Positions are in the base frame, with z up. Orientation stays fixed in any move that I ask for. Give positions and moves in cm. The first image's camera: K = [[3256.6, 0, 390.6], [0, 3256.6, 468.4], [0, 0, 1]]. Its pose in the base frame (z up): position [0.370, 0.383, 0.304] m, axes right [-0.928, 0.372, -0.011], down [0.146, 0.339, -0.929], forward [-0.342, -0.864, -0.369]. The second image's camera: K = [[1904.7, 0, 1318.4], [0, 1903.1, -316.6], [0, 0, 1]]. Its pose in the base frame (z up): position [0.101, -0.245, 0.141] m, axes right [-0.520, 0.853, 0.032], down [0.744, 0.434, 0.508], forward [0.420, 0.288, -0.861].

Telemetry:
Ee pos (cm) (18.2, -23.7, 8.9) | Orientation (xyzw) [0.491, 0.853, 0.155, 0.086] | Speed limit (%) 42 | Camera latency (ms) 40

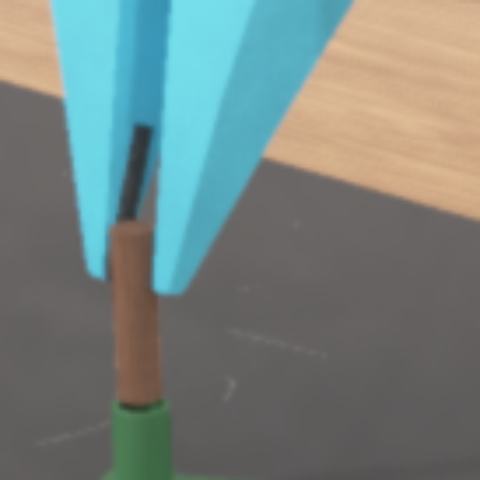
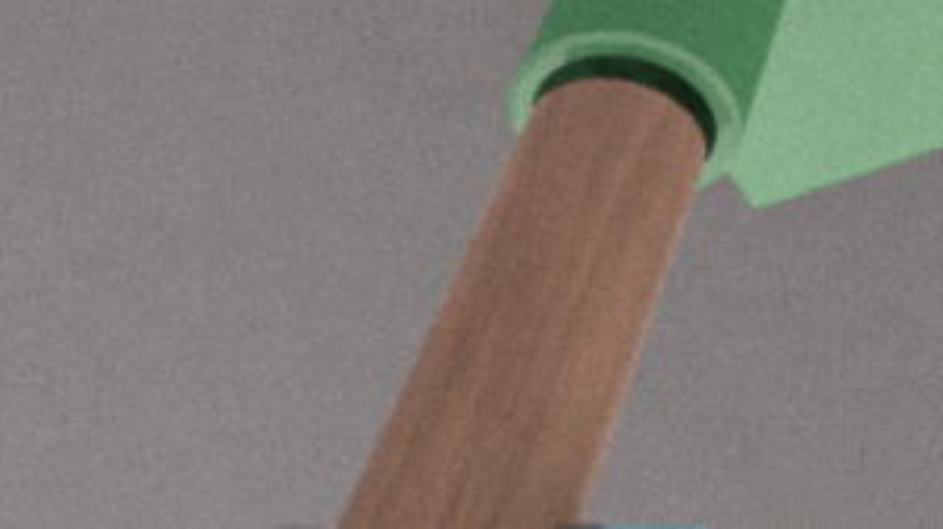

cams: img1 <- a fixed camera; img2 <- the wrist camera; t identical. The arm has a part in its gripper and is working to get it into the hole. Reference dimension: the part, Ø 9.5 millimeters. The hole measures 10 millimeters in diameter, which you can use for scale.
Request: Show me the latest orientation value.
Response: [0.491, 0.853, 0.155, 0.086]

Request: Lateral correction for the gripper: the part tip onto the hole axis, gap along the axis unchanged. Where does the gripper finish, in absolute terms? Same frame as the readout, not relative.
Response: (18.2, -23.7, 8.9)
